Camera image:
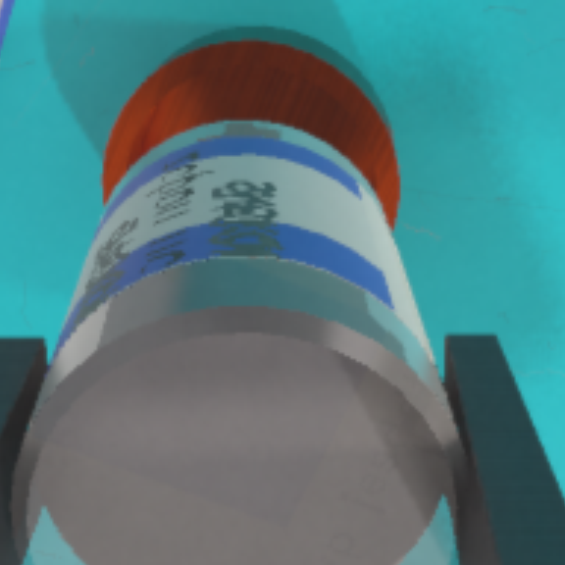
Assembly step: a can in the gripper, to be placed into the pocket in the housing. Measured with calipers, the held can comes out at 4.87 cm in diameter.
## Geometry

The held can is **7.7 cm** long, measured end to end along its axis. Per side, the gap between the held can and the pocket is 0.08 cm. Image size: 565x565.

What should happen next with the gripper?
Tilt the can's rear end 5.3 degrees left, pivoting on its leading end. Shift the can 3 mm left and 1 mm farther from the camera. Then push it straight in.
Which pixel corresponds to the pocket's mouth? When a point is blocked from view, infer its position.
(250, 189)
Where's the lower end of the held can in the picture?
(244, 261)
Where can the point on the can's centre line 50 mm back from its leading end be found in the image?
(243, 404)
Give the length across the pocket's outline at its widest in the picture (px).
251 px
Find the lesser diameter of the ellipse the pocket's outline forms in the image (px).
240 px
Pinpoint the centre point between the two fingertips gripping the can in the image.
(246, 402)
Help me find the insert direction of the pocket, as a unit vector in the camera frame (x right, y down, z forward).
[0.05, -0.30, 0.95]
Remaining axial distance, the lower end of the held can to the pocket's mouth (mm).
45 mm
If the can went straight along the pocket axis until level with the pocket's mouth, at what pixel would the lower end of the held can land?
(263, 189)
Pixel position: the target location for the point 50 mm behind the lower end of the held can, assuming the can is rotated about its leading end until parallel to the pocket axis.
(209, 388)
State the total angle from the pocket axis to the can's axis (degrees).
5.4 degrees
